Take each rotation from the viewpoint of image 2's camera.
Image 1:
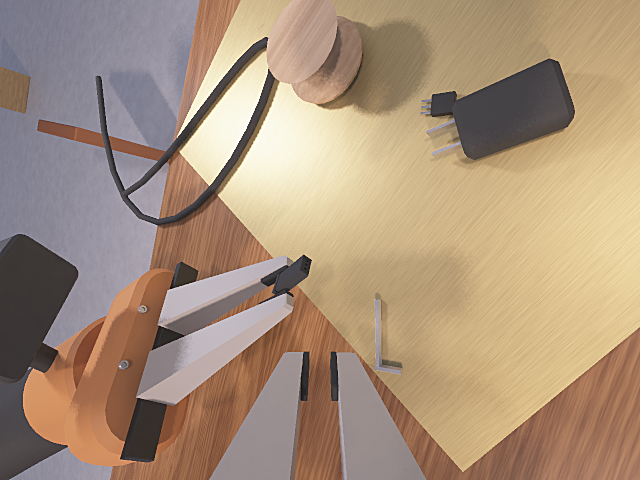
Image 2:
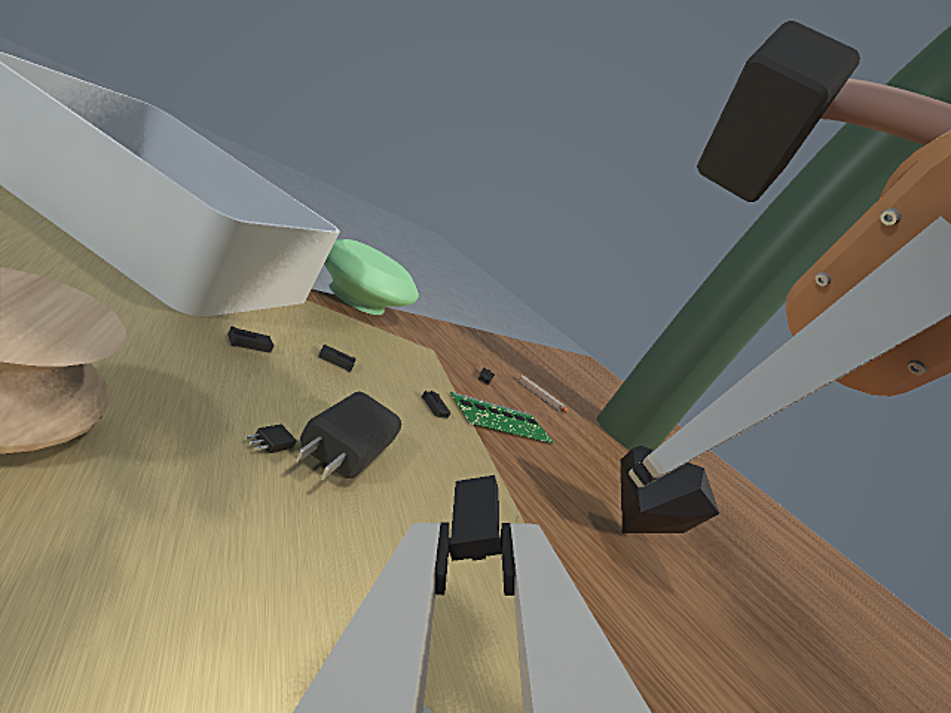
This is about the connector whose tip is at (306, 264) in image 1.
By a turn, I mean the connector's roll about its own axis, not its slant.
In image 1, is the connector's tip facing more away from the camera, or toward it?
toward
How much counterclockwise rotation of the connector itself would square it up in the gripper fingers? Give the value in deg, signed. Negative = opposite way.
-13.2
